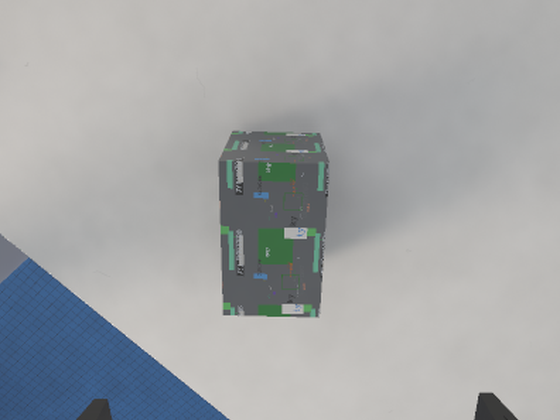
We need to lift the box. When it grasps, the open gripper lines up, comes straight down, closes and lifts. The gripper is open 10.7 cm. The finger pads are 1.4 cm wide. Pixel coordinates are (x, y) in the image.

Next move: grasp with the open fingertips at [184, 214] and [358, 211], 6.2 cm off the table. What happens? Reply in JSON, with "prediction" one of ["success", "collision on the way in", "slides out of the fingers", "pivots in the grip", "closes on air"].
{"prediction": "success"}
